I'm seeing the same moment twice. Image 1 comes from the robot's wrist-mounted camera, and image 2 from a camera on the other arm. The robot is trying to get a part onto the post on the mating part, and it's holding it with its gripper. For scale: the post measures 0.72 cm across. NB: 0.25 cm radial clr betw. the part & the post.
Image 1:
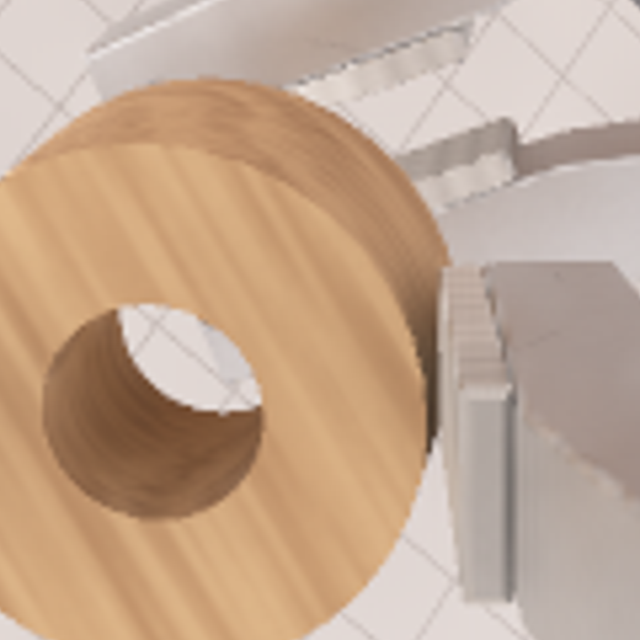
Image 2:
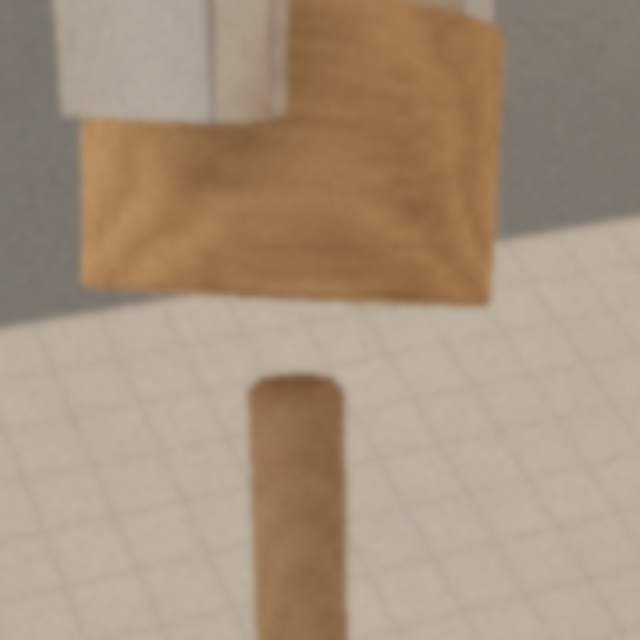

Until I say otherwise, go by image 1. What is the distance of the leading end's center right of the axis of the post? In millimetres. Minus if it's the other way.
-0.8

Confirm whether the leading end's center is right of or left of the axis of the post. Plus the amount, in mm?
Left, 0.8 mm

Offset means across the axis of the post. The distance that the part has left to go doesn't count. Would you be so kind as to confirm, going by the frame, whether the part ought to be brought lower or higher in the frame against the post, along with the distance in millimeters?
Higher, 0.9 mm

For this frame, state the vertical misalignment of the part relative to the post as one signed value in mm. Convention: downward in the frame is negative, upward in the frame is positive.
-0.9 mm

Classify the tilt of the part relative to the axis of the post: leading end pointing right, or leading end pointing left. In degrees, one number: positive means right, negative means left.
10

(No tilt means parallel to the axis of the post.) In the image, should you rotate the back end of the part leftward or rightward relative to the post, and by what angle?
Rightward, 10°
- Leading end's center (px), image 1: x=218, y=317
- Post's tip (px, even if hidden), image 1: x=232, y=279
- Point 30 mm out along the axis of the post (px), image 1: x=224, y=422
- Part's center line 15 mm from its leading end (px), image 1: x=166, y=393
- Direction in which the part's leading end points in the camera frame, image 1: [0.15, -0.24, 0.96]
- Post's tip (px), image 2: x=296, y=380
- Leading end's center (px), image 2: x=288, y=297
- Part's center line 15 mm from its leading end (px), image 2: x=295, y=82
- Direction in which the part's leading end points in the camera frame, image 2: [-0.05, 0.98, 0.18]
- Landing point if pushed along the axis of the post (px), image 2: x=290, y=377
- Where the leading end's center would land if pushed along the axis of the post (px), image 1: x=219, y=292
